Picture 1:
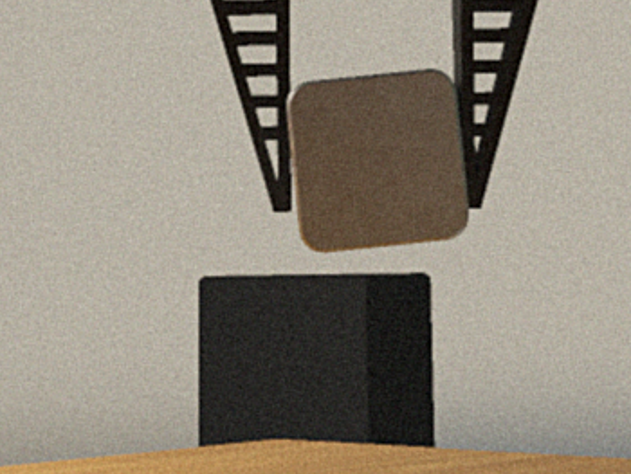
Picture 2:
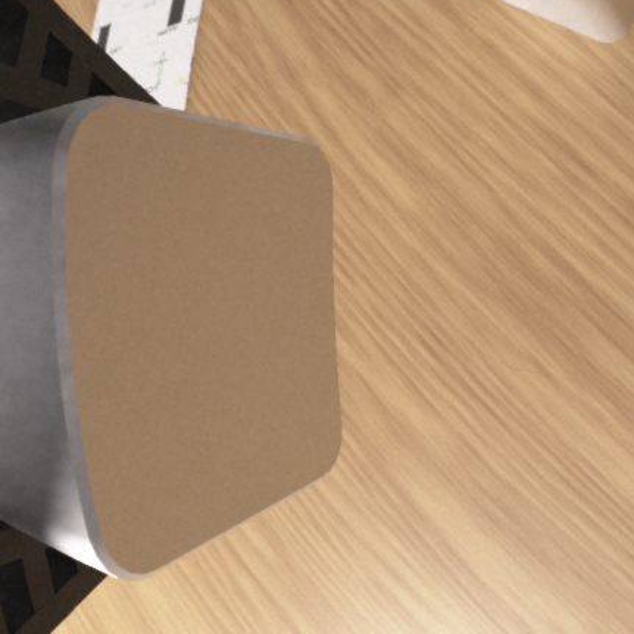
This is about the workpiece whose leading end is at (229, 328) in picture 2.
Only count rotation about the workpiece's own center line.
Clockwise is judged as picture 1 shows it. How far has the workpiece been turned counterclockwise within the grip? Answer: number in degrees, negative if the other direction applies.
5
